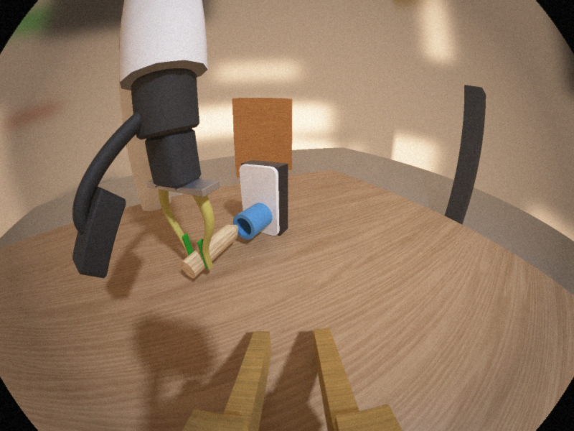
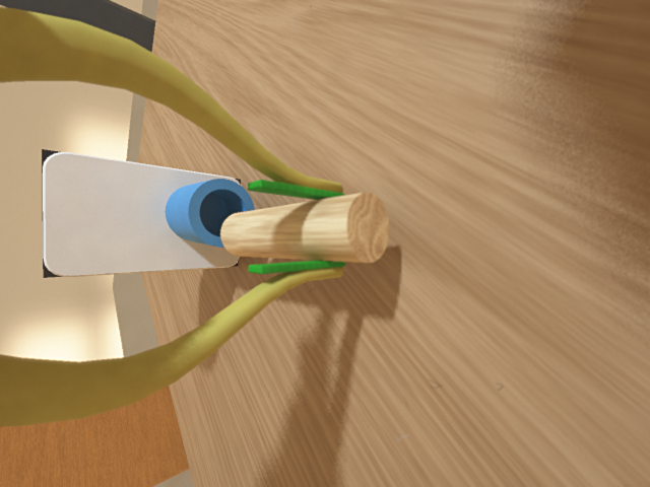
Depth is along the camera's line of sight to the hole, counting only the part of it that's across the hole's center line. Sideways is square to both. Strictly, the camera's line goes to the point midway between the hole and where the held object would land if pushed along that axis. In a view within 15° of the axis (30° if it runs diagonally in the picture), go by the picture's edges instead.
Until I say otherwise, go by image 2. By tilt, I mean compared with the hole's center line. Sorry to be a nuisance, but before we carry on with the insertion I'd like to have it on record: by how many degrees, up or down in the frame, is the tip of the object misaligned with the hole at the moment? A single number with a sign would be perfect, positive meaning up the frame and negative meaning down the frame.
-5°
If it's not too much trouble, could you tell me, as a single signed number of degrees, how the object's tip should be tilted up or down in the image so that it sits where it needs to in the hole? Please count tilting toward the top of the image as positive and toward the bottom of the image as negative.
+5°
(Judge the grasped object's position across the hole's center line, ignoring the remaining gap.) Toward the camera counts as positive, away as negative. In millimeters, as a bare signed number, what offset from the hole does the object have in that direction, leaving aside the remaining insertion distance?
-2.9
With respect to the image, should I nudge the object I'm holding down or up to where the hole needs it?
up
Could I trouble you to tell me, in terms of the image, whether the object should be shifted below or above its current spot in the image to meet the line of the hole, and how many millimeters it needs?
Above, 11.5 mm
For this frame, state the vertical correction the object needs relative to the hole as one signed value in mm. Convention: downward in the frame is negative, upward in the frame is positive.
+11.5 mm
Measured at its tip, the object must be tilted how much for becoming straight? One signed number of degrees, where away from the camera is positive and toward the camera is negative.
+3°
